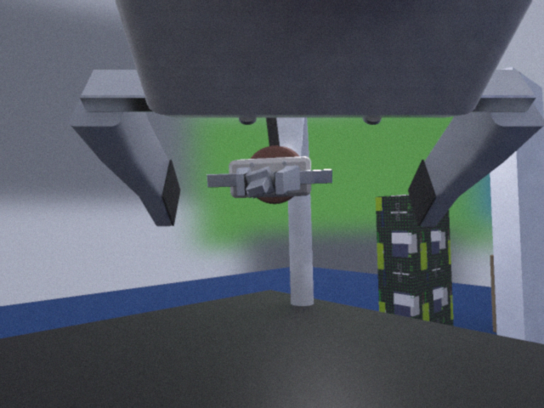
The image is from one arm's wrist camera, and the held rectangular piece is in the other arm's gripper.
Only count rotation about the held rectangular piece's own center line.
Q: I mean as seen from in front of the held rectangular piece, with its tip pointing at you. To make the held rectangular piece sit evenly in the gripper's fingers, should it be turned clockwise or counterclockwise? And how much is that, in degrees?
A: clockwise, 15°
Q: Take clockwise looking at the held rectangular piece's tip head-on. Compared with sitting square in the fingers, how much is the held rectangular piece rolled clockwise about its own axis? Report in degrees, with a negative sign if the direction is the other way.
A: -15
